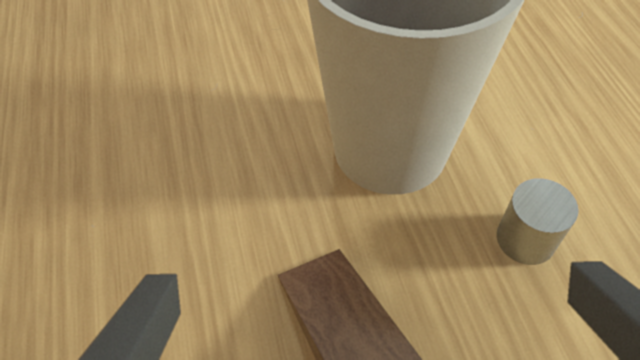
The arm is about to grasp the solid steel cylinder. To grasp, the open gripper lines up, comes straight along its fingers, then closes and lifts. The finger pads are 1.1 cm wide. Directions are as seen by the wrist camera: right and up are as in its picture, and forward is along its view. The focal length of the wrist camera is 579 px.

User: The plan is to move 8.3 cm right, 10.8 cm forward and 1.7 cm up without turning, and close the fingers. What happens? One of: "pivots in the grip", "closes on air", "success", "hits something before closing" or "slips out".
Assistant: success

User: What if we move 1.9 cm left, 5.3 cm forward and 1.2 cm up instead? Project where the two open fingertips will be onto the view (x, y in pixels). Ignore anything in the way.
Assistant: (161, 227) and (443, 219)

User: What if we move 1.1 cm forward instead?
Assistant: (189, 286) and (551, 275)

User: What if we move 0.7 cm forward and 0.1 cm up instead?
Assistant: (186, 285) and (556, 274)

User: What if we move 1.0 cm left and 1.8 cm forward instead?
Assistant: (159, 281) and (504, 271)

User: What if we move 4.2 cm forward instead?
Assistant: (211, 268) and (511, 259)
